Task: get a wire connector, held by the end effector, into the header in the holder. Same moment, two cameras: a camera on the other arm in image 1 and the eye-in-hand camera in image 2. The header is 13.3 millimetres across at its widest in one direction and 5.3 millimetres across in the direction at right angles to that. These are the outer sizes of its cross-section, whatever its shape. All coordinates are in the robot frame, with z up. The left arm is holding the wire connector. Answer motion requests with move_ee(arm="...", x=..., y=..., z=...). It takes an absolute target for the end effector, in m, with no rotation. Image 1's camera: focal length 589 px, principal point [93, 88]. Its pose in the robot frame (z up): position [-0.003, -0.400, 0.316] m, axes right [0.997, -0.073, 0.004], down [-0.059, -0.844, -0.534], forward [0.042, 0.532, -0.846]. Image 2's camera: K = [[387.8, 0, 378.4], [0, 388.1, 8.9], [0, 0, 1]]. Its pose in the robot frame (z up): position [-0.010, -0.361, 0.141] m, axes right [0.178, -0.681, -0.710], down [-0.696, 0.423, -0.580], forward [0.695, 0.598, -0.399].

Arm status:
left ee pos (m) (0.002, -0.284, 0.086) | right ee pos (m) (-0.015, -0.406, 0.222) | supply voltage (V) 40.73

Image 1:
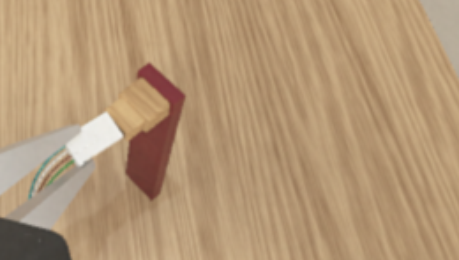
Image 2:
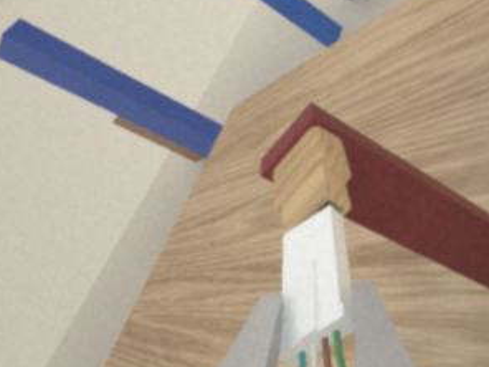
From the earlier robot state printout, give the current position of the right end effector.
(-0.015, -0.406, 0.222)
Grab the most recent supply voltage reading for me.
40.73 V
